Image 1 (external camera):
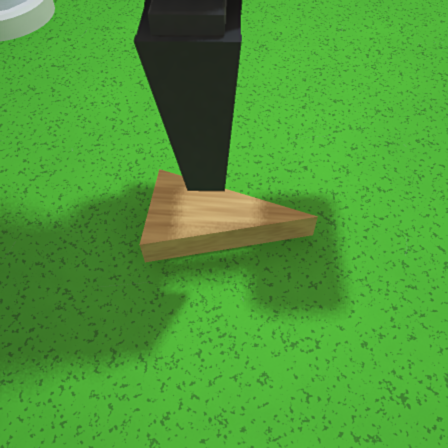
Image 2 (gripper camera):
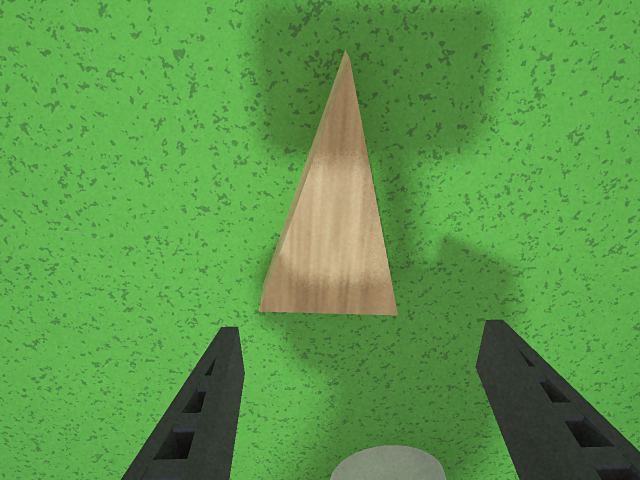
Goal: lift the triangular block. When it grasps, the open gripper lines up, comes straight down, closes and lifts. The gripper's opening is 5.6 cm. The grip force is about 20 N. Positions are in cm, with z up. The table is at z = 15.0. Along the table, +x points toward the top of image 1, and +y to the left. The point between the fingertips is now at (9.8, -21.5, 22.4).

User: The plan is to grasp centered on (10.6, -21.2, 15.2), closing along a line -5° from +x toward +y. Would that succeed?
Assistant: Yes.
